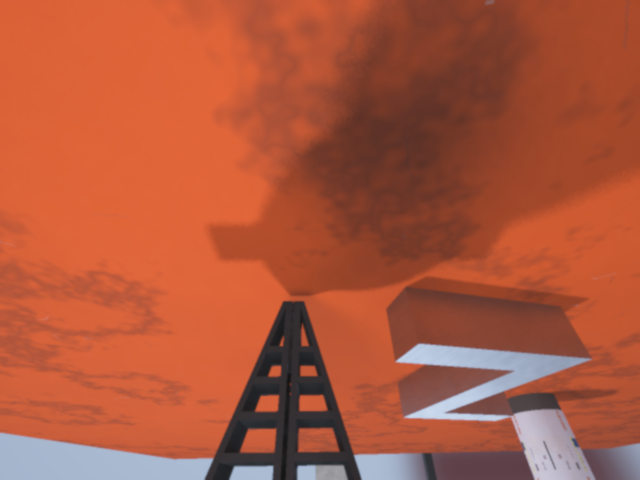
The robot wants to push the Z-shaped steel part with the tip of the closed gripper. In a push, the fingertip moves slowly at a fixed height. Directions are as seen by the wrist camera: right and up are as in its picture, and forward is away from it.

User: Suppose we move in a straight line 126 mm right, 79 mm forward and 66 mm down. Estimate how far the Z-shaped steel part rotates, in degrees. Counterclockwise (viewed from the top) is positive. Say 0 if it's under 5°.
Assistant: 0

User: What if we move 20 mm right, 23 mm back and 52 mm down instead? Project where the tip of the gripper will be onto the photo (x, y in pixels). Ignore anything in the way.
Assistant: (341, 458)

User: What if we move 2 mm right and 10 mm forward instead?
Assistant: (300, 303)
